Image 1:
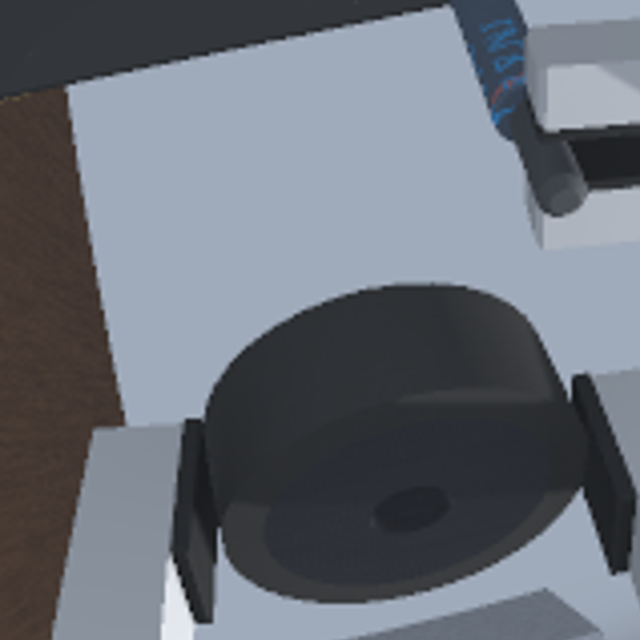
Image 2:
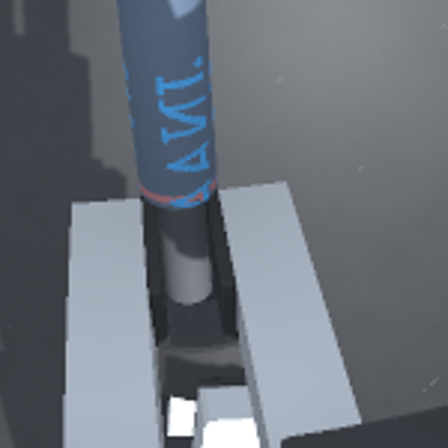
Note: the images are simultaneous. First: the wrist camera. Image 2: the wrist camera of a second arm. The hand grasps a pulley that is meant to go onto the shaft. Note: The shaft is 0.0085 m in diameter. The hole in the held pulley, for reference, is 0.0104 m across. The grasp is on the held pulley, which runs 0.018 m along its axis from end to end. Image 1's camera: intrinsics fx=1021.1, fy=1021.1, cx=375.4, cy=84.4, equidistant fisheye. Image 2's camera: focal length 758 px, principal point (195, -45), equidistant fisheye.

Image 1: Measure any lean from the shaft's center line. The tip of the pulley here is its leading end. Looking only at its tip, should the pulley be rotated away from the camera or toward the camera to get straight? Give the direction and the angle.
Away from the camera, 6°
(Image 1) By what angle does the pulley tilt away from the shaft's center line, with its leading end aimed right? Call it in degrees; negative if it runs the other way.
-7
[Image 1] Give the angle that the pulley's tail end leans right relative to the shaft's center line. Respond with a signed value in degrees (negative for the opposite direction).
7
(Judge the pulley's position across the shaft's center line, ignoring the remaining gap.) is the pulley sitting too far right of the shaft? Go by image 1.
no
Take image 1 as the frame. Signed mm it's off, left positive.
33.4 mm
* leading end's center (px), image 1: (377, 404)
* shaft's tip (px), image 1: (564, 202)
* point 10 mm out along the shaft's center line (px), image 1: (580, 241)
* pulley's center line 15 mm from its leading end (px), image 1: (406, 494)
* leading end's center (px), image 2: (209, 288)
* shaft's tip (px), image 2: (189, 294)
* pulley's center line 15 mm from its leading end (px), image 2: (217, 332)
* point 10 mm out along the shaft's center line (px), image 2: (193, 328)
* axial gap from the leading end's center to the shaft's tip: 31.9 mm
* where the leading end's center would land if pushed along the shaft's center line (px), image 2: (201, 189)
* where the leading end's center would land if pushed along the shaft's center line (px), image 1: (359, 255)
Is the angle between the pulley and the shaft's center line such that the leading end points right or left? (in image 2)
left
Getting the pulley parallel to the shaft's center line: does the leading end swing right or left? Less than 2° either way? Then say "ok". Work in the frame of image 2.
right
